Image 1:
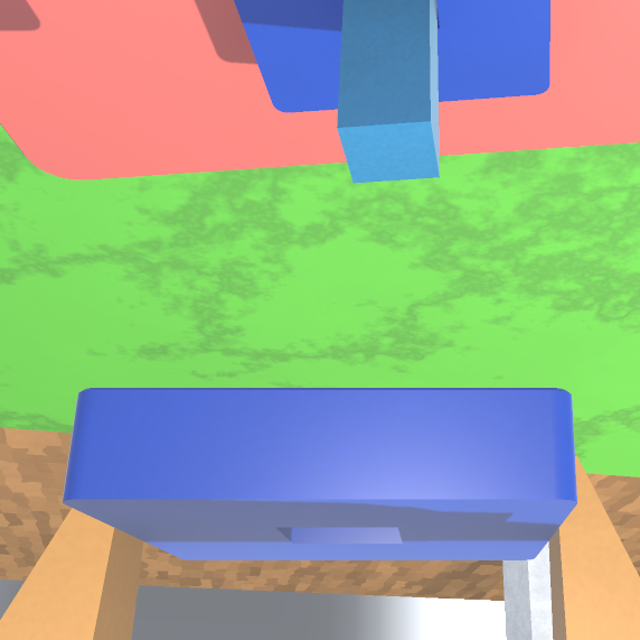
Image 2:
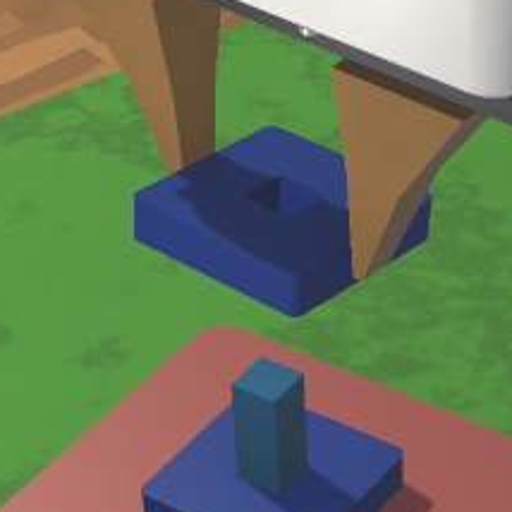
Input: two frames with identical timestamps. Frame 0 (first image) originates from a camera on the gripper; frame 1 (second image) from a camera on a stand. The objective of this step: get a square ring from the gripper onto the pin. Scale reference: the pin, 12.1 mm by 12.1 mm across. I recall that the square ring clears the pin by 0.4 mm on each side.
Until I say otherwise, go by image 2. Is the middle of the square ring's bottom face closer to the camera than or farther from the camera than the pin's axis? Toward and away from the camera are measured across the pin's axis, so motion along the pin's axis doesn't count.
Closer
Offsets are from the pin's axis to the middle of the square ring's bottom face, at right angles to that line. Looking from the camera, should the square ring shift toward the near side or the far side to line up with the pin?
Far side
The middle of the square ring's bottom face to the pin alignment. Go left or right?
Left
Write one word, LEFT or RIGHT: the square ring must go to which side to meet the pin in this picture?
LEFT
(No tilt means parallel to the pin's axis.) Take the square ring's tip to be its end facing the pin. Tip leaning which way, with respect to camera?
Toward the camera.
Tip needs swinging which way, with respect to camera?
Away from the camera.
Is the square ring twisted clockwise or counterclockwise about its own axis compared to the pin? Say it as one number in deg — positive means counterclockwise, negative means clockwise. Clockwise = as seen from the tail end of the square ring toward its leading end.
-5
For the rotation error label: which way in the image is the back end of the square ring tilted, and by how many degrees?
Right, 5°
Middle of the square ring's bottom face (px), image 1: [346, 444]
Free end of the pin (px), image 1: [390, 153]
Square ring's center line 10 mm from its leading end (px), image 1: [342, 532]
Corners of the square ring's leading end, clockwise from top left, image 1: [70, 386], [574, 386], [530, 483], [192, 483]
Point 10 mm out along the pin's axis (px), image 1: [389, 215]
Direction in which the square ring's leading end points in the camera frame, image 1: [0.00, -0.93, 0.37]
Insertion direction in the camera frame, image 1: [-0.01, -0.87, 0.49]
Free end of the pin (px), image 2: [267, 378]
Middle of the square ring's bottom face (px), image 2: [281, 238]
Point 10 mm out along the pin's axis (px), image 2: [265, 344]
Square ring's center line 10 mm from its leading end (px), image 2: [284, 197]
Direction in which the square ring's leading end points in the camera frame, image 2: [-0.05, 0.79, 0.61]
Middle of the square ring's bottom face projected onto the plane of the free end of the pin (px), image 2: [288, 382]
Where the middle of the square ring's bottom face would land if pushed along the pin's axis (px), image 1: [356, 163]
